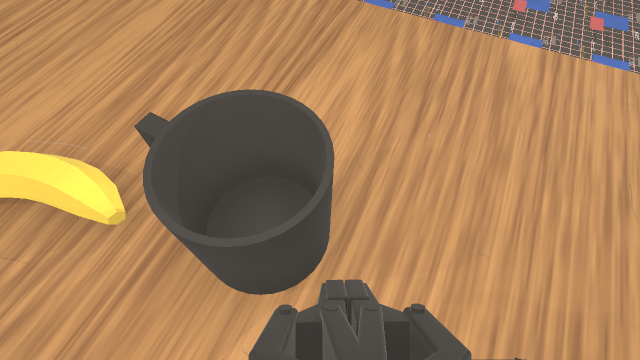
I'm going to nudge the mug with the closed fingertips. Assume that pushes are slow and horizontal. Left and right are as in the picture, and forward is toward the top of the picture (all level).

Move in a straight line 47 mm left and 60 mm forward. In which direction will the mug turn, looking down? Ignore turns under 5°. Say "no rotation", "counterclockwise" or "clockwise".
no rotation

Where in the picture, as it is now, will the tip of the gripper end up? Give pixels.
(247, 183)
